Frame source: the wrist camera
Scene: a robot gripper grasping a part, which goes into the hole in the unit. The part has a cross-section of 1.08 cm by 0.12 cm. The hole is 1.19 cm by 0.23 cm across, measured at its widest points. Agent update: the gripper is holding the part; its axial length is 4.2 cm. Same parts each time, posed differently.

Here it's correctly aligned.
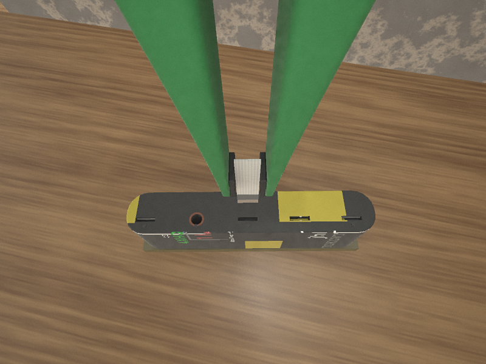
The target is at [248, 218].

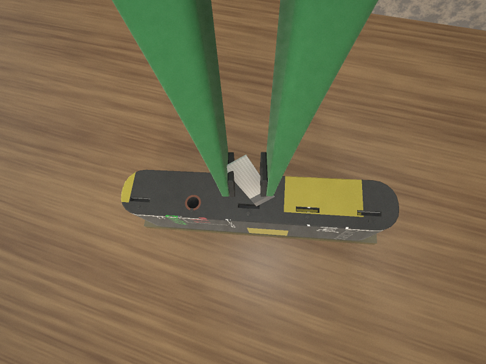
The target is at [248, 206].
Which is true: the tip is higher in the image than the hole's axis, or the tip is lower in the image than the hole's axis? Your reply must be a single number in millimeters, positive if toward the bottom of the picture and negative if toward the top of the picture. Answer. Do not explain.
-0.9

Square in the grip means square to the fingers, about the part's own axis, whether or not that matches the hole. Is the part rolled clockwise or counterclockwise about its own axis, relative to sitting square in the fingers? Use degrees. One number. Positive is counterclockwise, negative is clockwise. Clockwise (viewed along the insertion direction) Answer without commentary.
+21

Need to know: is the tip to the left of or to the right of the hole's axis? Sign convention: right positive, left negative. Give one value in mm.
+9.1

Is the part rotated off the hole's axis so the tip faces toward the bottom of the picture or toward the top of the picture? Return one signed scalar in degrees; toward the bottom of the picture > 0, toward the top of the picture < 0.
+7

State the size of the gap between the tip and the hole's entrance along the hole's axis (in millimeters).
6.9

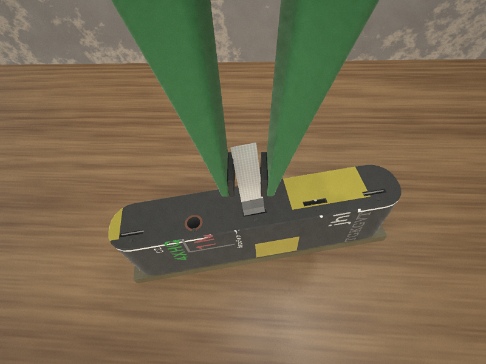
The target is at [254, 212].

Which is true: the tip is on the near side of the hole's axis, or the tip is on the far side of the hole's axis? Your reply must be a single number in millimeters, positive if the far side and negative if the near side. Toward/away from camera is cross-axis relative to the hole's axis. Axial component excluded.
-0.4

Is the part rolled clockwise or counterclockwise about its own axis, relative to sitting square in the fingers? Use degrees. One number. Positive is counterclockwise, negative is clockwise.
+8

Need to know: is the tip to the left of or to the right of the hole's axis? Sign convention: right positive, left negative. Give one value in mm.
-0.3

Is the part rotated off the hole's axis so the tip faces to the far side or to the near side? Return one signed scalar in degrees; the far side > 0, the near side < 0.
-11

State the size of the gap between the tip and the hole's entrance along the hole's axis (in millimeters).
0.4

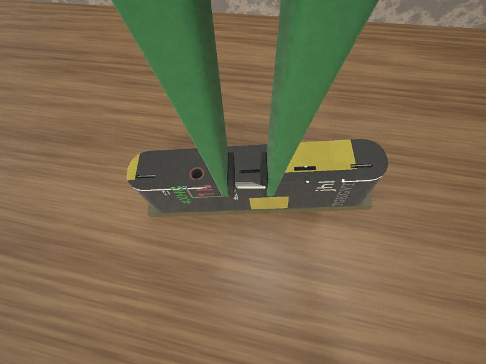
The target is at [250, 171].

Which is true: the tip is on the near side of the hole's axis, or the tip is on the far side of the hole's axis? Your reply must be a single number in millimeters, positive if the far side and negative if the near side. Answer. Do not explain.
-11.7

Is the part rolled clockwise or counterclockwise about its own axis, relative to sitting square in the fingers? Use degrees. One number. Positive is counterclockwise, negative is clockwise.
0

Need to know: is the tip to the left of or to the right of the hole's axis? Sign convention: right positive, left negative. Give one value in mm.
-5.5

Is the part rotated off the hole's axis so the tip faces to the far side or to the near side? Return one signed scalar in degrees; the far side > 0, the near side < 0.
+30

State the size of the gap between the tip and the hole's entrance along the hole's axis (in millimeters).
8.9

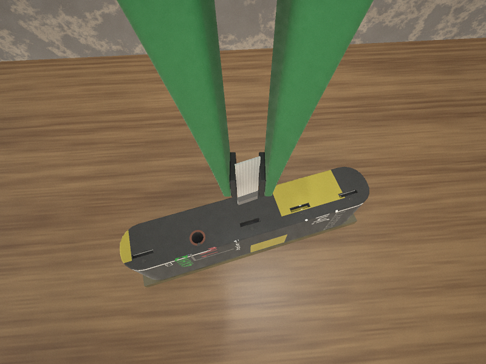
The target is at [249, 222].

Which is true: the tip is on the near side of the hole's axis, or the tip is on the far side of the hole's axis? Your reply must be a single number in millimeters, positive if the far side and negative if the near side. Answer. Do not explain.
+4.5

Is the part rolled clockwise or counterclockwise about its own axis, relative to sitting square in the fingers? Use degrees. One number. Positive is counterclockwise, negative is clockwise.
+20

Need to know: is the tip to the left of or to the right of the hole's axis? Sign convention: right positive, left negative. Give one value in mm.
-1.2

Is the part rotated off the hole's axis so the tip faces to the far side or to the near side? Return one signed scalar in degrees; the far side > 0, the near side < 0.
+1

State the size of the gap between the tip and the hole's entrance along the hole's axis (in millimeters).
21.5

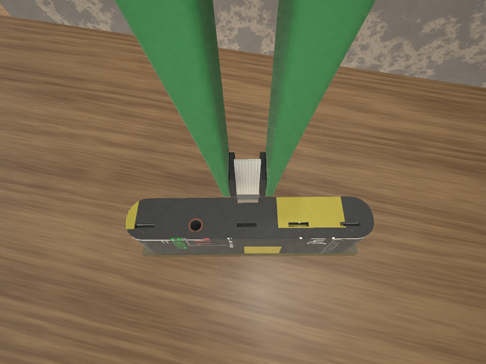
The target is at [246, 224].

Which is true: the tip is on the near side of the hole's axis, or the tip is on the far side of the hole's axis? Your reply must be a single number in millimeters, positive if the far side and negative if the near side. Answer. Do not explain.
+3.1

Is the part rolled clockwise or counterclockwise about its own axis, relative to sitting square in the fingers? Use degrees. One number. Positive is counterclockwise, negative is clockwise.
0

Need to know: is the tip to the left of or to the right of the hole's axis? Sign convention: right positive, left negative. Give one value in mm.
+0.7

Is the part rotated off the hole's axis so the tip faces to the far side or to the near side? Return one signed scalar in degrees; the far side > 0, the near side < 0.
0

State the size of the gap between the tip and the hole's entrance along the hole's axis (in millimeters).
29.2

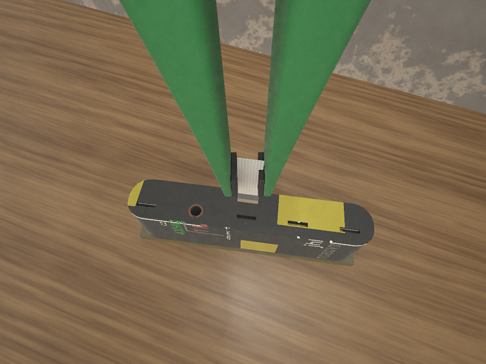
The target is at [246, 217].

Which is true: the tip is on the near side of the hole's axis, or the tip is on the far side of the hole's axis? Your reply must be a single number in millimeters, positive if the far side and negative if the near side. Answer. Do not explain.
-2.1

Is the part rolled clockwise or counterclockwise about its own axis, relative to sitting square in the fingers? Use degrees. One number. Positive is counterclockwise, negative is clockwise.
-8

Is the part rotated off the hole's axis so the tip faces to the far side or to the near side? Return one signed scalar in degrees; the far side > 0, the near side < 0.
+2

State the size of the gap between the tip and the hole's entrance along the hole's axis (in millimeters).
27.1

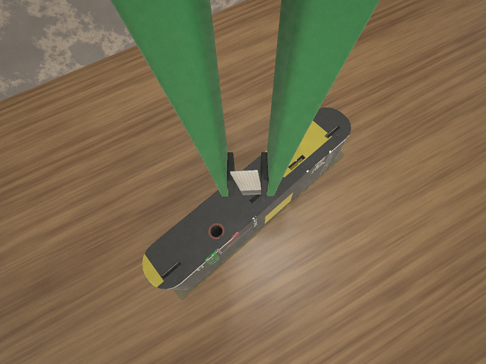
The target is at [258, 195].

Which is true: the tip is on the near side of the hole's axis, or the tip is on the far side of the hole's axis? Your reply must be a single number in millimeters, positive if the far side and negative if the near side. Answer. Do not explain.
-3.7

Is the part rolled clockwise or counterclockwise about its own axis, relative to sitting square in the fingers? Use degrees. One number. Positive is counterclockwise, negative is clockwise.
+1

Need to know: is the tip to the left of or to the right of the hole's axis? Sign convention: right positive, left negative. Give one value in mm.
-2.9

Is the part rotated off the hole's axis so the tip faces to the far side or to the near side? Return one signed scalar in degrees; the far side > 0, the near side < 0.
+7

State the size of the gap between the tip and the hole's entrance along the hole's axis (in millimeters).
14.2
